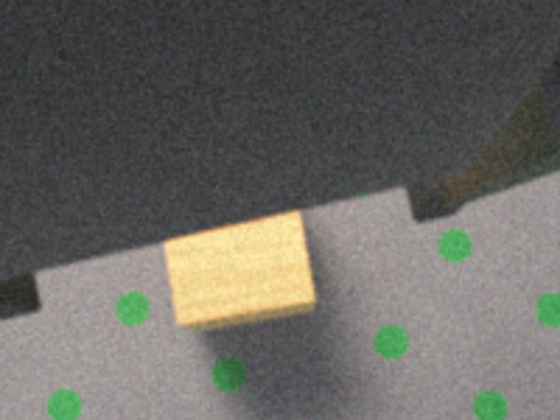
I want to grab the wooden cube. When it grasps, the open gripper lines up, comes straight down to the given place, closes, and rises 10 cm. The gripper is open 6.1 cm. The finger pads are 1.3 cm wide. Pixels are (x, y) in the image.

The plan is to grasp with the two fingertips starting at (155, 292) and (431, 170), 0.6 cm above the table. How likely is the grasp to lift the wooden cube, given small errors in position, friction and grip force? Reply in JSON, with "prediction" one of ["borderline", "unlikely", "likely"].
{"prediction": "likely"}
